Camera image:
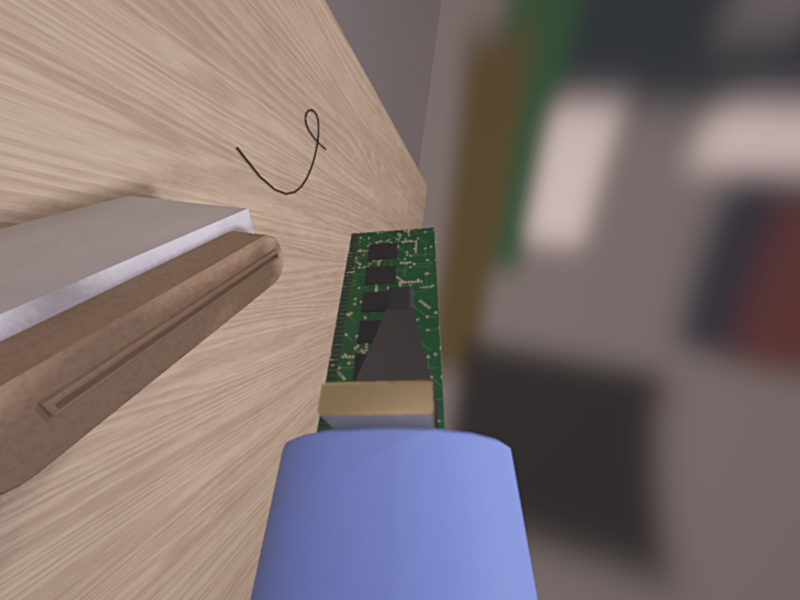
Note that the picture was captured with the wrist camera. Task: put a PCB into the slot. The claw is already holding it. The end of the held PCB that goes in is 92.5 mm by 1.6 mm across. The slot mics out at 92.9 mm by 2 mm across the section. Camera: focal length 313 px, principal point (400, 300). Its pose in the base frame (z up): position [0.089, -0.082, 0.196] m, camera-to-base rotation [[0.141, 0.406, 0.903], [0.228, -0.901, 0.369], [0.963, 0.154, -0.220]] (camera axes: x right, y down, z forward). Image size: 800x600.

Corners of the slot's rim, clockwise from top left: (63, 398), (274, 254), (275, 258), (67, 403)

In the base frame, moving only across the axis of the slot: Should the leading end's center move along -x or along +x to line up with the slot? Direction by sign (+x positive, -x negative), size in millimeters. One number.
-19.2
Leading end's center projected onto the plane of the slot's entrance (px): (247, 296)

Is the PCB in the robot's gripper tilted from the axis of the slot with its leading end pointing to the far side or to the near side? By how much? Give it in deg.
Near side, 5°

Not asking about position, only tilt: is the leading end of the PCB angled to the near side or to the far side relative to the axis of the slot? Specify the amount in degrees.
Near side, 5°

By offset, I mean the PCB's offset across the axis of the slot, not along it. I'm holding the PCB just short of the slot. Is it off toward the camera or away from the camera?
It's off away from the camera.

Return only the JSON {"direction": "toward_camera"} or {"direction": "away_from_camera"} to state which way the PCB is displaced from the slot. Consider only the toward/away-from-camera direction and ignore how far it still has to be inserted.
{"direction": "away_from_camera"}
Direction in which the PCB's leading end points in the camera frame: [-0.99, 0.05, 0.11]
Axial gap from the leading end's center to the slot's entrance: 42.8 mm

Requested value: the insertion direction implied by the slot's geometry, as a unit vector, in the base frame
[0.00, 0.00, -1.00]
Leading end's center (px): (337, 312)

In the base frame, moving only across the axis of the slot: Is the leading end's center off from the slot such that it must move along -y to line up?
Yes

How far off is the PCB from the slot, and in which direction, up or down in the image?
6.9 mm up

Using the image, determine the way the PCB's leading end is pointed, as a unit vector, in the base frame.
[-0.02, -0.23, -0.97]

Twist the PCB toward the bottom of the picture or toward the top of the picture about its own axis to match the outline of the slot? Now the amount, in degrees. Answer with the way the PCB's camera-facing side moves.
Up, 22°
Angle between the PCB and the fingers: 89°

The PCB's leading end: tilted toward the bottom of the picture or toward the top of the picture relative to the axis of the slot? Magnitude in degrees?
Down, 12°

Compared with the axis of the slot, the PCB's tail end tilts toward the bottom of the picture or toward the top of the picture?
Up

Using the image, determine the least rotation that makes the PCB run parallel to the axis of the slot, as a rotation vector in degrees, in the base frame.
[13, -1, 0]
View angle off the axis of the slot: 46°
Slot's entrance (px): (203, 306)
